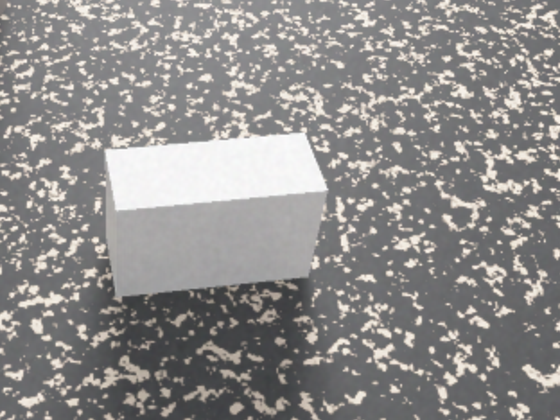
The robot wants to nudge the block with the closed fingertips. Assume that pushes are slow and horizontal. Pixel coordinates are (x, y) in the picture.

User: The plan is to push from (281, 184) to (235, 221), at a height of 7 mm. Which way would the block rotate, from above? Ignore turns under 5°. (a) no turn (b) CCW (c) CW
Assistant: c
